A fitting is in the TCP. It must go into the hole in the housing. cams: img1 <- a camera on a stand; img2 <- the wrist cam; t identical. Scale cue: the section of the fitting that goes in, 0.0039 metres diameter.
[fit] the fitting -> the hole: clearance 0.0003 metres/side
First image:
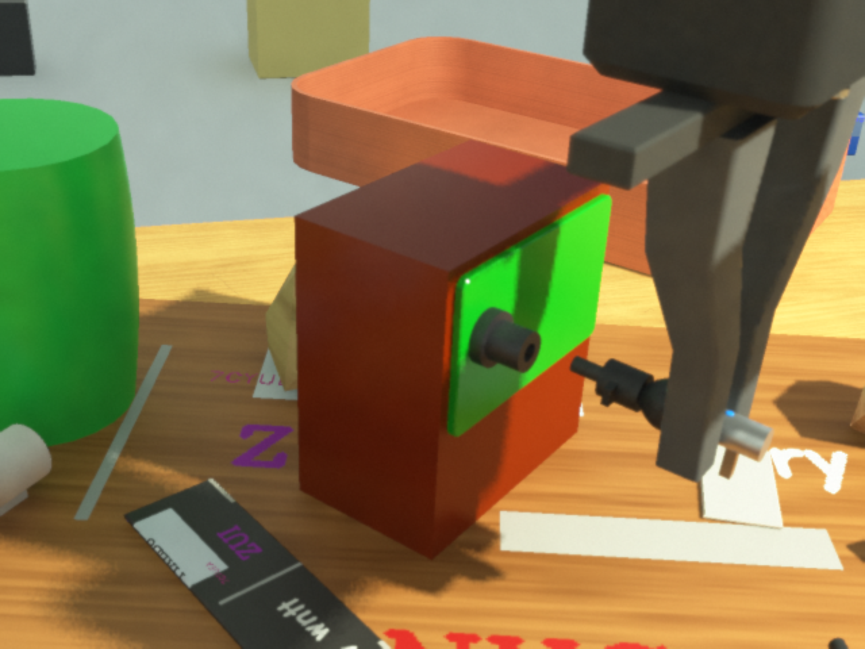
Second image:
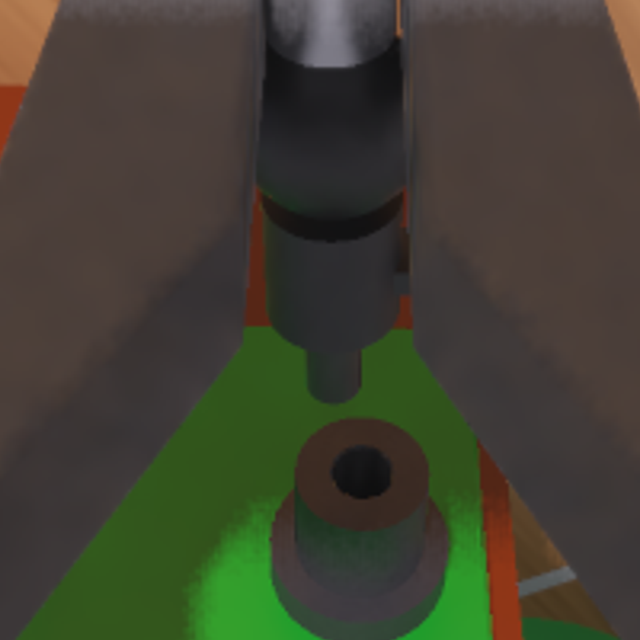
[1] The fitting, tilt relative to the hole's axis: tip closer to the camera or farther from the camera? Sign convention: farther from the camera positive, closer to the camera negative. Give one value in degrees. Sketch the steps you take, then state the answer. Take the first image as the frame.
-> Tip at [573, 363]
30 mm back along its center line: [696, 415]
If it were straight, that would be at [696, 410]
The difference has a component of 1.9 px farther from the camera
At about 1.31 px/mm, that's 1.9 / 1.31 = 1.5 mm
Its tail end leans asin(1.5 / 30) = 3° that way, so its tip points closer to the camera
Answer: -3
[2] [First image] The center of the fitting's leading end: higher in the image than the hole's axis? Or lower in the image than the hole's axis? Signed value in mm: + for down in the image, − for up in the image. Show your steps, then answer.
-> Tip at [573, 363], hole at [529, 352]
Gap along the axis ≈ 10.4 mm
Pushed straight in, it lands at [534, 348]
Its miss has a component of 5.7 px up in the image
Scale that way ≈ 4.34 px/mm
Offset = 5.7 / 4.34 = 1.3 mm
Answer: -1.3
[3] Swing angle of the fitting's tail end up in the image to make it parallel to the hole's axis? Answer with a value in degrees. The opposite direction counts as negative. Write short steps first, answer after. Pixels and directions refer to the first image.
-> Tip at [573, 363]
30 mm back along its center line: [696, 415]
If it were straight, that would be at [696, 410]
The difference has a component of 4.8 px down in the image
At about 4.69 px/mm, that's 4.8 / 4.69 = 1.0 mm
Its tail end leans asin(1.0 / 30) = 2° that way, so its tip points up in the image
Answer: 2
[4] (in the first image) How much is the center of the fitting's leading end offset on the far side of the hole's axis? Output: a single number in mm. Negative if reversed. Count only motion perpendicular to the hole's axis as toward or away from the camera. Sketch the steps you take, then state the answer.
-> The first image: tip at [573, 363], hole at [529, 352]
The second image: tip at [333, 384], hole at [362, 472]
Let g be the gap along the axis, d the offset away from the first image's camera, and s the offset downward in the first image
s ≈ -1.3 mm
In the first image it looks 10.2 mm out along the axis: 0.91 g + 0.42 d = 10.2
In the second image it looks -2.3 mm across the axis (right is positive): -0.86 d + 0.51 s = -2.3
Solving: g = 10.3 mm, d = 1.9 mm
Answer: 1.9
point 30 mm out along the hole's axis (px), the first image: [647, 398]
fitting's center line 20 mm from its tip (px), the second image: [331, 166]
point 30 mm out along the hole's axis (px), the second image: [375, 182]
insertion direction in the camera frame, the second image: [-0.01, 0.77, 0.63]
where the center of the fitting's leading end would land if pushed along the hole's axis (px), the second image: [331, 472]
